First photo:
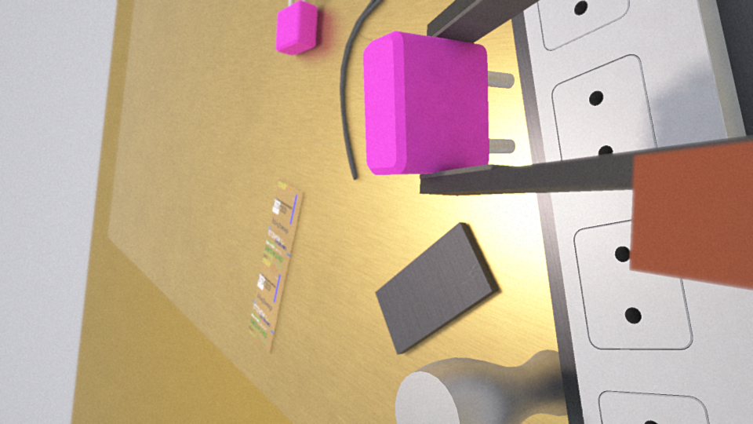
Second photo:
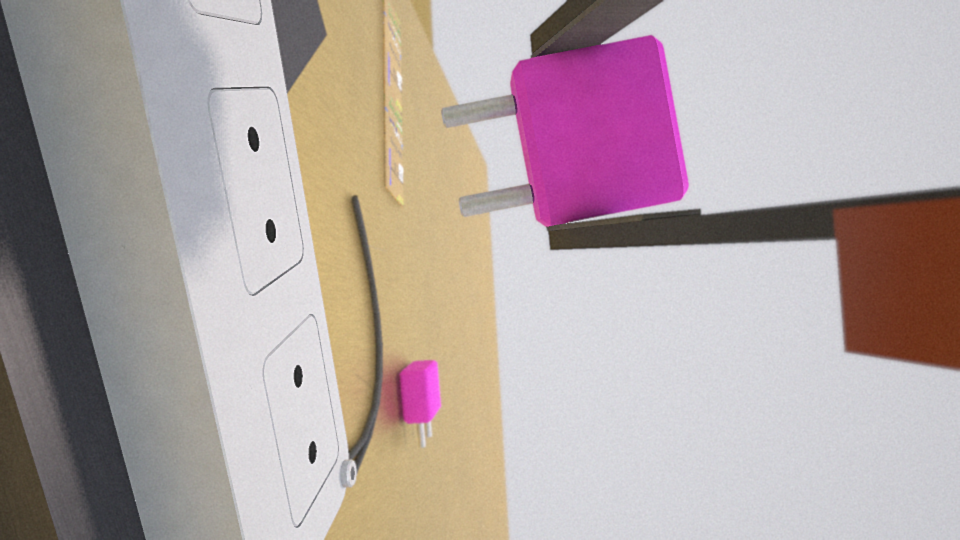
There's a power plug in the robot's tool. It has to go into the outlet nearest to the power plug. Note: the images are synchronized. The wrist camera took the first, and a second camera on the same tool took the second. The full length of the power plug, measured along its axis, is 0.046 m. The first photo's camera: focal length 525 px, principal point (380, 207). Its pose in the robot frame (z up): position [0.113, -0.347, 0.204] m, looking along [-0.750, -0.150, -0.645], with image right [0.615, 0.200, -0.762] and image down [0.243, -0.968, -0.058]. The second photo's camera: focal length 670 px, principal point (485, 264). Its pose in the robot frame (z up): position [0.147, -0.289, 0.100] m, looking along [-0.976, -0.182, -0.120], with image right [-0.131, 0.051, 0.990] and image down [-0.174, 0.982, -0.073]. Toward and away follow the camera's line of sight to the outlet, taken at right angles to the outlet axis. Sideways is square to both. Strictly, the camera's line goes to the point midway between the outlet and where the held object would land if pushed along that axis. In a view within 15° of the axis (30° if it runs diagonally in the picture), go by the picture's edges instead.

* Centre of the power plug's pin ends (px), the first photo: (510, 113)
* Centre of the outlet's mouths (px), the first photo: (600, 125)
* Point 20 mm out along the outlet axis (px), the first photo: (568, 114)
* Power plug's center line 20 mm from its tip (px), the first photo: (459, 110)
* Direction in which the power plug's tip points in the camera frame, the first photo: [0.84, -0.05, 0.55]
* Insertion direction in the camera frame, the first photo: [0.76, 0.06, 0.64]
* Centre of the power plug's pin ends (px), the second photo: (451, 163)
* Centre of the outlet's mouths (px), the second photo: (262, 185)
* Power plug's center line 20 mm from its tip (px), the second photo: (544, 144)
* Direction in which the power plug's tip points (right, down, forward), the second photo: [-0.98, 0.19, 0.00]
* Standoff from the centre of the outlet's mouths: 38.3 mm
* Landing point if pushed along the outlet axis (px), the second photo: (277, 179)
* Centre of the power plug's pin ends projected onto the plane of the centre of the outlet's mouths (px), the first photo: (578, 133)
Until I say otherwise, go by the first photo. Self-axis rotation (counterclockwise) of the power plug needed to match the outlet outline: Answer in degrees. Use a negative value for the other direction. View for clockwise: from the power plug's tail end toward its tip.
+13
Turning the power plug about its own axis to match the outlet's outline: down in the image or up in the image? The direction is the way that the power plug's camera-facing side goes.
Up
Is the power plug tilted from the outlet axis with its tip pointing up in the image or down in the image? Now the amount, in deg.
Up, 9°
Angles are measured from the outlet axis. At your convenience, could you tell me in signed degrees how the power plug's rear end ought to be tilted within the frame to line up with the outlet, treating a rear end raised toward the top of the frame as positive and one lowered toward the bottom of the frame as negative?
+9°
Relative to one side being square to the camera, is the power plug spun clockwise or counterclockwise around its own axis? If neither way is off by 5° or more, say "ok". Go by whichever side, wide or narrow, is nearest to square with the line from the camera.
Counterclockwise
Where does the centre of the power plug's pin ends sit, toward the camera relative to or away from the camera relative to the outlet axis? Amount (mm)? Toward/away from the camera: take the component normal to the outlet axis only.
Away, 6.6 mm
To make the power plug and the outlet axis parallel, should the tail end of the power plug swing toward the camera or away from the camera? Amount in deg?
Toward, 4°
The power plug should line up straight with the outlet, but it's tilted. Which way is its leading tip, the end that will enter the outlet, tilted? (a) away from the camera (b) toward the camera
b
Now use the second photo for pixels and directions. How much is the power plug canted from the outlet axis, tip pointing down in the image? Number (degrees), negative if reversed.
+6
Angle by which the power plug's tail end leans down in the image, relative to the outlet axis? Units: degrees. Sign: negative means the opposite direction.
-6
